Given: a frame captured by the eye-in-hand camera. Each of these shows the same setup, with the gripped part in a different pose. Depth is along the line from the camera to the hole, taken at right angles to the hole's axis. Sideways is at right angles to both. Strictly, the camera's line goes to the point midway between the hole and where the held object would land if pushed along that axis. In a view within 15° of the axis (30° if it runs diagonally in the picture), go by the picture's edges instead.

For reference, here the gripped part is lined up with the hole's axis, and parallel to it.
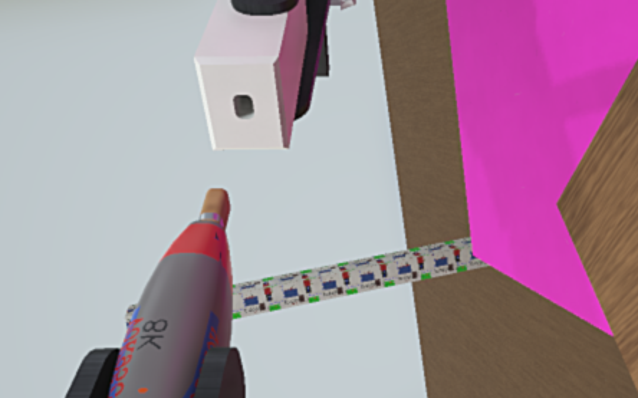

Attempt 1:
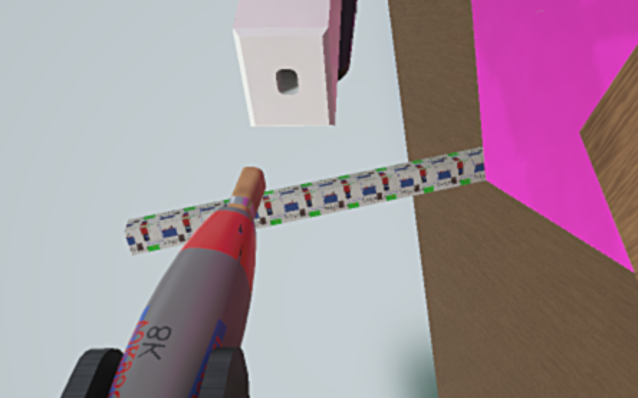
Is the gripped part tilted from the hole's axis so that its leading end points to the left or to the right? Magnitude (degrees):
right, 9°
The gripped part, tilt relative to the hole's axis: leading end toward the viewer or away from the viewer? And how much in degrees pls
toward, 3°
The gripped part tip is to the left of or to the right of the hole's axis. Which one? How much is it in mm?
left, 3 mm

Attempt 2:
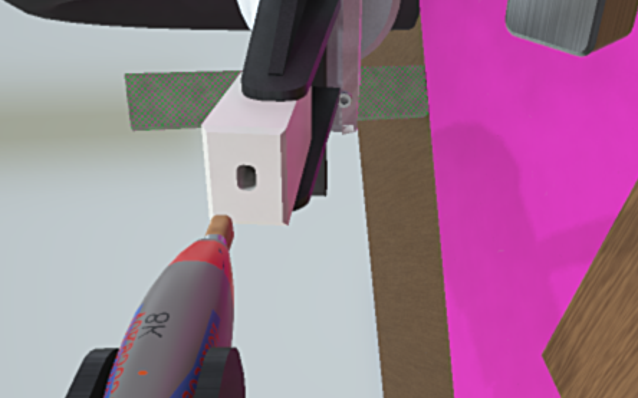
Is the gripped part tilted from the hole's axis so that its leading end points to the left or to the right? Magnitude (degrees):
left, 3°
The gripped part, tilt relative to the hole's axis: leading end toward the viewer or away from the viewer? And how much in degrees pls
toward, 4°
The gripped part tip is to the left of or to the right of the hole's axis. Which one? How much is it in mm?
0 mm
